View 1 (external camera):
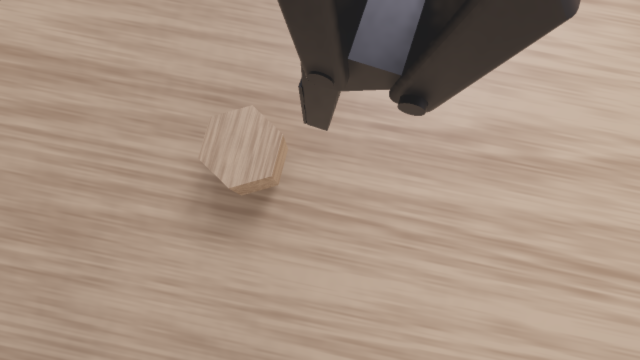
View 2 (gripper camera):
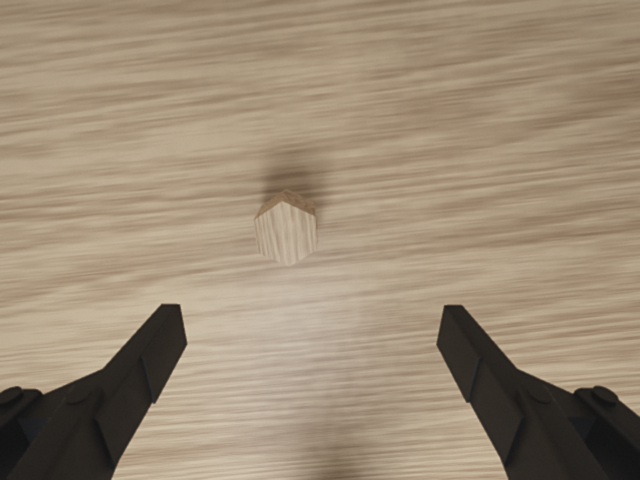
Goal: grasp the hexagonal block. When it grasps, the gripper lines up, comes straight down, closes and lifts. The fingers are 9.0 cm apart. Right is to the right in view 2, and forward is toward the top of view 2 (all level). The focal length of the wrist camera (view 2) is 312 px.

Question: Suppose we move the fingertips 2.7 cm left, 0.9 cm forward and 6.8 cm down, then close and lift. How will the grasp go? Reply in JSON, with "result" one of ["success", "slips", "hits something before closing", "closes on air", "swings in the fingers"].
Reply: {"result": "success"}

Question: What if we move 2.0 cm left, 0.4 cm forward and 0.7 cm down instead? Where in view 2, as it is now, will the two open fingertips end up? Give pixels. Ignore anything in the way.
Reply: (134, 303) and (380, 304)

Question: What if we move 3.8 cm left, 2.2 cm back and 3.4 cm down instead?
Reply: (139, 316) and (328, 317)
